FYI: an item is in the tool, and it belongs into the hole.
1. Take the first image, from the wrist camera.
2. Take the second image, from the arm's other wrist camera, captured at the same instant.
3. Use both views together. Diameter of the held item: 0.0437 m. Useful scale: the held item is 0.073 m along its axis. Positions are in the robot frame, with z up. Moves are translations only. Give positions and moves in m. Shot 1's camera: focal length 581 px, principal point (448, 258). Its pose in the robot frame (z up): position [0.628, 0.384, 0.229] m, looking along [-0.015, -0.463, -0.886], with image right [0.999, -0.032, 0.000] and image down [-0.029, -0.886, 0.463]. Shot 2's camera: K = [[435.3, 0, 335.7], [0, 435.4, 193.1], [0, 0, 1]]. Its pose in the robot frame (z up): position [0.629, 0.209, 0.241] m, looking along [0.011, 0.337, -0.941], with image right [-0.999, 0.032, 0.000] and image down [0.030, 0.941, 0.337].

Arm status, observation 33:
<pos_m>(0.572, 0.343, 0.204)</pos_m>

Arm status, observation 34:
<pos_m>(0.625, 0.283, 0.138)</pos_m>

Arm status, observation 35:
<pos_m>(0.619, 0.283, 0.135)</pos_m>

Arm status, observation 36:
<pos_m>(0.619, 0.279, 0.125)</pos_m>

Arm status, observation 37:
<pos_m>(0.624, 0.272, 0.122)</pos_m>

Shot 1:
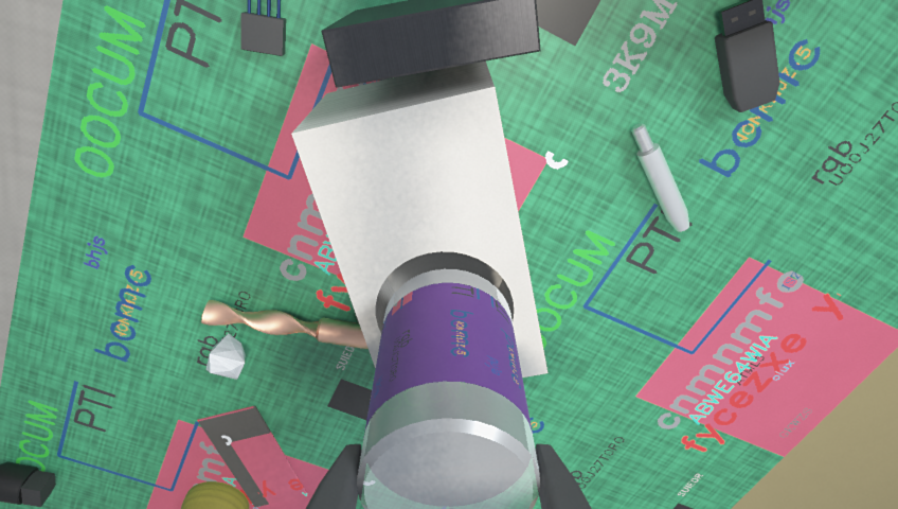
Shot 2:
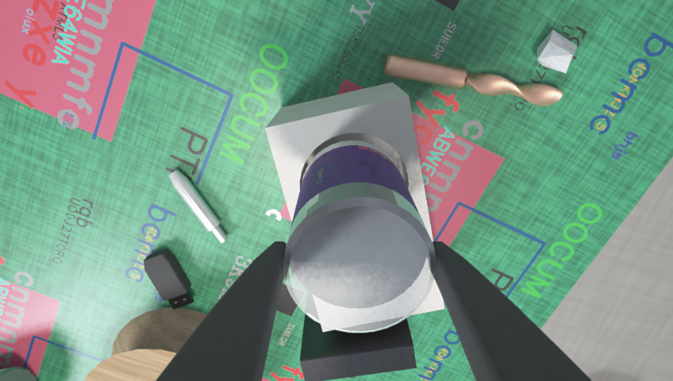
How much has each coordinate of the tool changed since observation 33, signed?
(0.052, -0.071, -0.082)
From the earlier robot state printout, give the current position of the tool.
(0.624, 0.272, 0.122)
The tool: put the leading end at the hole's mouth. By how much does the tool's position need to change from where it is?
(-0.001, 0.001, -0.004)
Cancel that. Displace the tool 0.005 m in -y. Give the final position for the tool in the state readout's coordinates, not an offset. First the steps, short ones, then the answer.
Now at (0.624, 0.272, 0.122)
Move by (0.000, -0.005, 0.000)
x: 0.624 + 0.000 = 0.624
y: 0.272 - 0.005 = 0.267
z: 0.122 + 0.000 = 0.122
=> (0.624, 0.267, 0.122)
